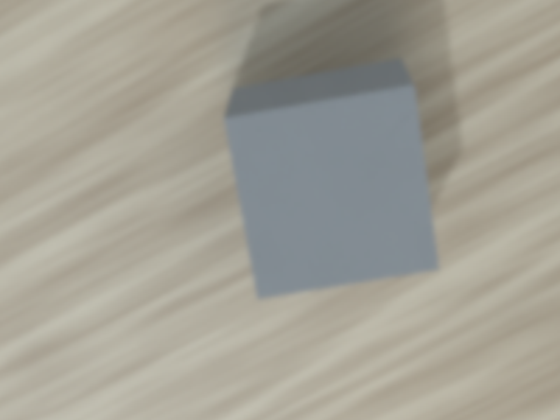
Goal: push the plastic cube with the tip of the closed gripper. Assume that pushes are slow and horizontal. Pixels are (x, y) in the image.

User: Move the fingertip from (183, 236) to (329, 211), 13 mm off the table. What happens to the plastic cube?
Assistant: It slides, and turns counterclockwise by about 35° (seen from above).
